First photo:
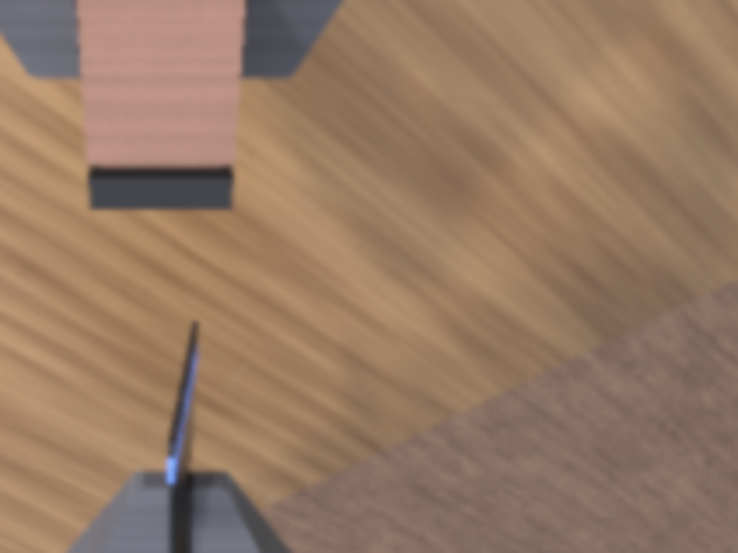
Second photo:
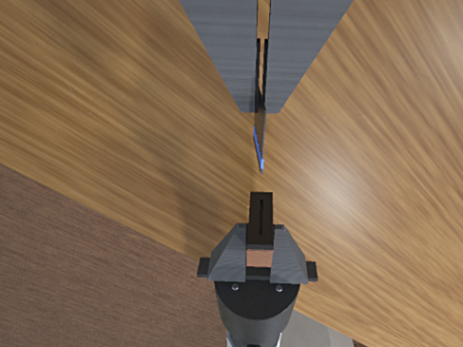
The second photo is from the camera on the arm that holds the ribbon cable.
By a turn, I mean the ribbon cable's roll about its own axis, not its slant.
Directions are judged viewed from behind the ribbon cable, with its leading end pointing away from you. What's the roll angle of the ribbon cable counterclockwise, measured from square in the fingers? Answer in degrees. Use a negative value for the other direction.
10
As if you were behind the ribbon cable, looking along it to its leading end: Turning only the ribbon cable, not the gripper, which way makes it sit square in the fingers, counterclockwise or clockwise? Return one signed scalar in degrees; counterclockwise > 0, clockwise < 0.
-10
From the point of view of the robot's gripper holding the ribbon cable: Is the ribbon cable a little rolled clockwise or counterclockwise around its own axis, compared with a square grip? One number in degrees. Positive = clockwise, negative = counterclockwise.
-10
